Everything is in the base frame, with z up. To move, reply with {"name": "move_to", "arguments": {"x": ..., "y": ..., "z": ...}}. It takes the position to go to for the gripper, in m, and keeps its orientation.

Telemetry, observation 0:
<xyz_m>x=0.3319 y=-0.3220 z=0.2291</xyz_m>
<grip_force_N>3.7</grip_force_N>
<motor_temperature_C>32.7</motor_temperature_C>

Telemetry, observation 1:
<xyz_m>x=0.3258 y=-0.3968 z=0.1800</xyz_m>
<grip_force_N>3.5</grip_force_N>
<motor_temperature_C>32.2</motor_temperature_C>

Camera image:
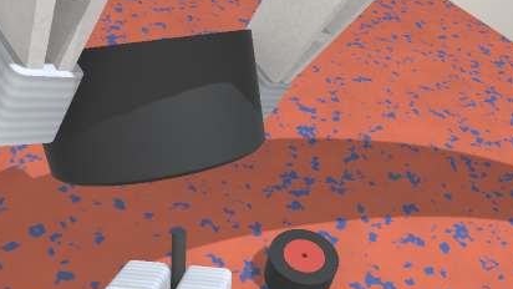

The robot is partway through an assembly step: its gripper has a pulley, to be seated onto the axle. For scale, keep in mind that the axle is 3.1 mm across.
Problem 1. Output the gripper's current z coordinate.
0.1800 m
